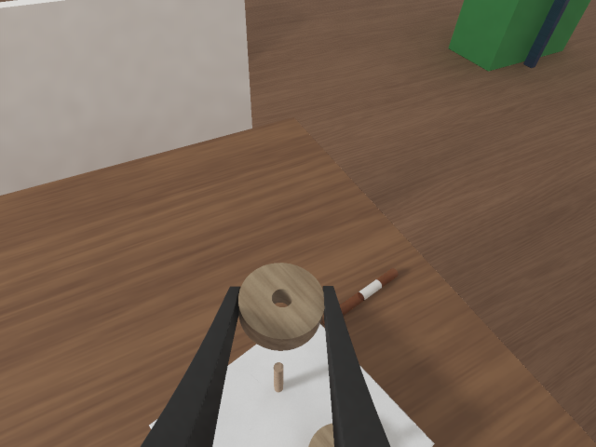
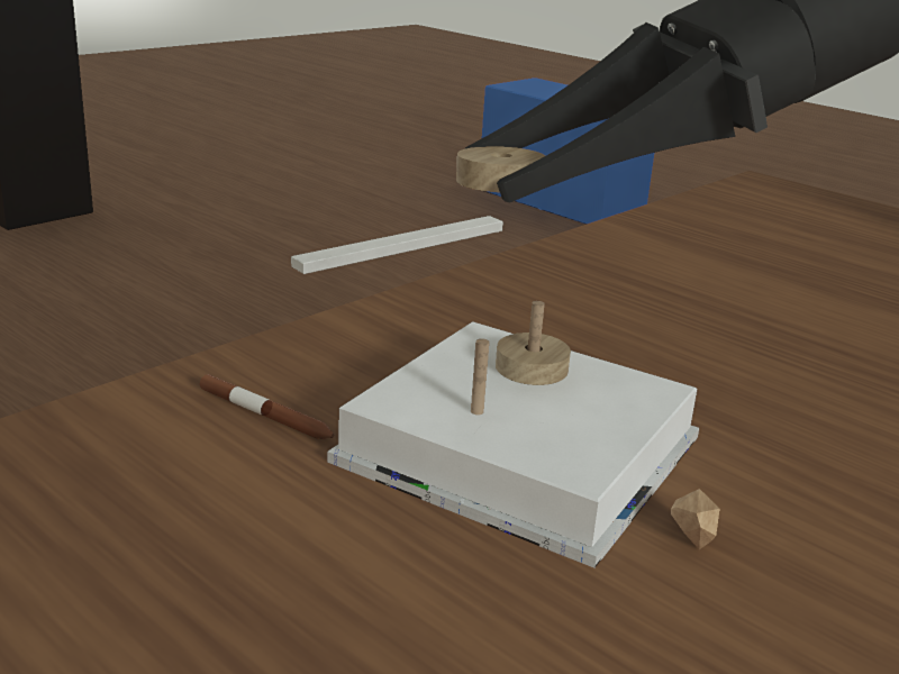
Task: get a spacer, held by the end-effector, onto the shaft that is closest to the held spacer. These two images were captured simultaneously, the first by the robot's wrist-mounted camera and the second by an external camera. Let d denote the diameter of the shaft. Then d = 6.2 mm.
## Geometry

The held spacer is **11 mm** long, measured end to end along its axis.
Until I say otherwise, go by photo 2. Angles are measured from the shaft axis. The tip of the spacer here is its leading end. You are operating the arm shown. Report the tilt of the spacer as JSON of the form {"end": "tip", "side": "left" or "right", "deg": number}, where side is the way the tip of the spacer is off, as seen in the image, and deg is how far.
{"end": "tip", "side": "right", "deg": 2}
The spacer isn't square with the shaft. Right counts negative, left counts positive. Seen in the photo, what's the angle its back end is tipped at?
2°
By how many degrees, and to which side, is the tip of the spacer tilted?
2° to the right
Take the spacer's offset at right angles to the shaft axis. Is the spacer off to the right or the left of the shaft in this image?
The right
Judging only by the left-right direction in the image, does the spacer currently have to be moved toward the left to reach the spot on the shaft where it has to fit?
Yes
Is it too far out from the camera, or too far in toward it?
Too far out from the camera, 1.8 mm.
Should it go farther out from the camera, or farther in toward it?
Farther in toward the camera, 1.8 mm.
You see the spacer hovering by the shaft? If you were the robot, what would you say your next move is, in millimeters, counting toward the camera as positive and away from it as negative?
+1.8 mm
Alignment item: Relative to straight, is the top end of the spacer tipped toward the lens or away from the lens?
The top end is tipped 3° away from the lens.
